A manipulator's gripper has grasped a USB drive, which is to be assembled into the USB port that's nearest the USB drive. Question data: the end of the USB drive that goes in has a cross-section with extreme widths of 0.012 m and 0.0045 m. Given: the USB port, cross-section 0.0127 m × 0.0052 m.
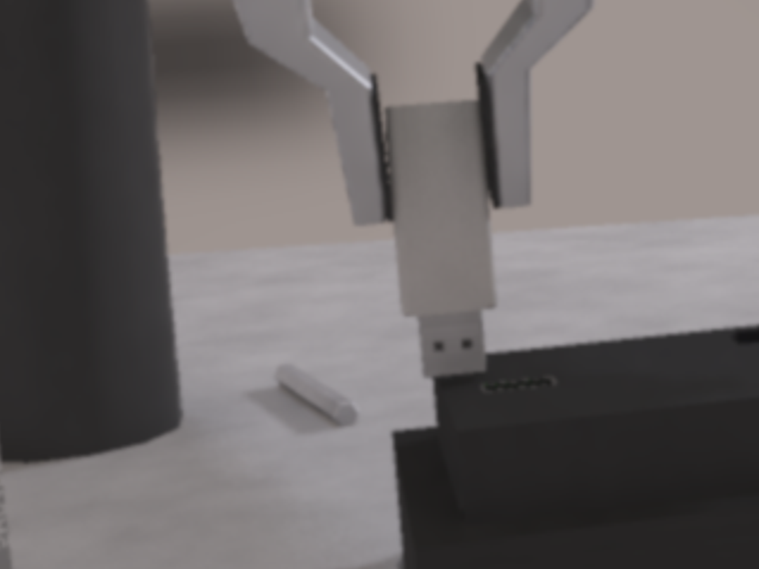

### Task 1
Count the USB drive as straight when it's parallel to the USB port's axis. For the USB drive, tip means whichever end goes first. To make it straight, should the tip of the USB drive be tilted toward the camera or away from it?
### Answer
The tip should be tilted 4° away from the camera.
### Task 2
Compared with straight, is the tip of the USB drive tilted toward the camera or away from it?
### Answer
The tip is tilted 4° toward the camera.
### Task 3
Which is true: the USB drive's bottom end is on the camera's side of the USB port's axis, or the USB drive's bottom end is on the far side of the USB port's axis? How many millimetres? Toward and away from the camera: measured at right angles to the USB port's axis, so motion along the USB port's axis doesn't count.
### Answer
far side, 8.9 mm
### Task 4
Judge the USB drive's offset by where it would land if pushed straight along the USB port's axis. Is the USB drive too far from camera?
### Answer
Yes
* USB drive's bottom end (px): (454, 373)
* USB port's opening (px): (518, 384)
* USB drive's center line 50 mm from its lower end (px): (432, 110)
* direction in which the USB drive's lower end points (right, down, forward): [0.08, 1.00, 0.03]
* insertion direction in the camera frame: [0.07, 0.99, 0.10]
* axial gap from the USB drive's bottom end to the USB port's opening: 1.2 mm
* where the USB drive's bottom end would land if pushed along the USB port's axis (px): (455, 380)
